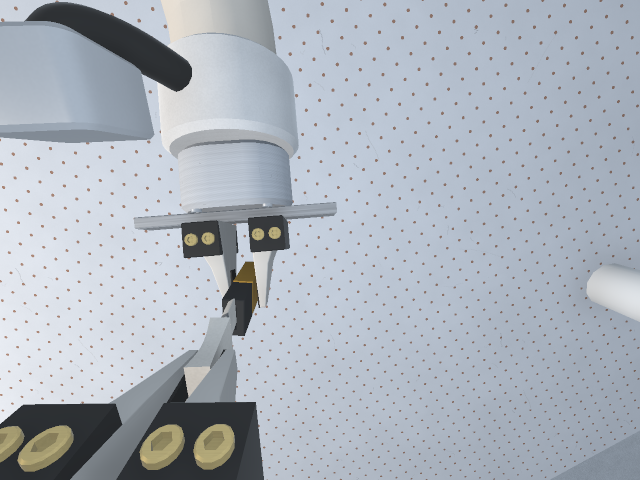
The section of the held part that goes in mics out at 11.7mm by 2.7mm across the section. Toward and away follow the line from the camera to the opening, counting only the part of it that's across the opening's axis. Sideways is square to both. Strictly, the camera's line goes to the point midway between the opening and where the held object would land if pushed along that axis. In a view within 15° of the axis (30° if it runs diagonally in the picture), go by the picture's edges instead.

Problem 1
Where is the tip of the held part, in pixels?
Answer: (232, 310)
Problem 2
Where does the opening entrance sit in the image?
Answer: (233, 318)
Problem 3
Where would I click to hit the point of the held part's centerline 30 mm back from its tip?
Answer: (209, 365)
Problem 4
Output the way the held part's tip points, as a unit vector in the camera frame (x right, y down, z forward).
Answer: [-0.08, -0.31, 0.95]
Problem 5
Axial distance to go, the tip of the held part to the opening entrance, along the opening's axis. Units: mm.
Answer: 7.4 mm
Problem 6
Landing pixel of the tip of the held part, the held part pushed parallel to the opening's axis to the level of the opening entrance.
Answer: (237, 300)
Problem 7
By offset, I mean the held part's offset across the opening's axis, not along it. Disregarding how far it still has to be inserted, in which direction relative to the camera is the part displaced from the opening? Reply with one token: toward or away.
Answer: toward
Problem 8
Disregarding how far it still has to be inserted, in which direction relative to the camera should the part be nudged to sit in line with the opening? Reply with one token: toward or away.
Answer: away
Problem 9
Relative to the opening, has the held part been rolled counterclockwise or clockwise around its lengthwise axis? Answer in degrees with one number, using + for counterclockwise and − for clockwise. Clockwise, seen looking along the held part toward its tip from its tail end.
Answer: 3
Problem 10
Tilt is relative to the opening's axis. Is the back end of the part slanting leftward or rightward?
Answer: It slants rightward.
